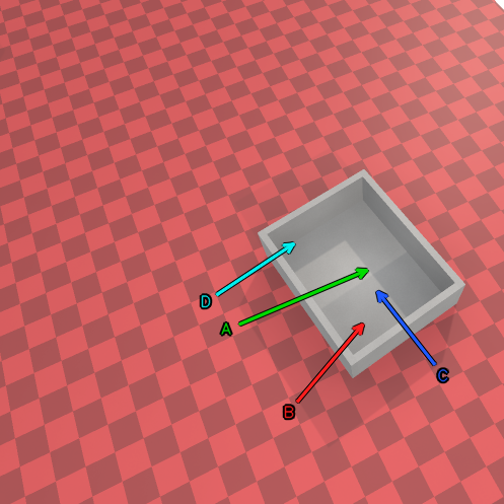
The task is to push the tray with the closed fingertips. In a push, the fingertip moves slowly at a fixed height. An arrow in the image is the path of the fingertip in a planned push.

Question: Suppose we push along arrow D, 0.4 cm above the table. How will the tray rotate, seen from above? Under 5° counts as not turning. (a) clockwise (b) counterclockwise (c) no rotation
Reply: a
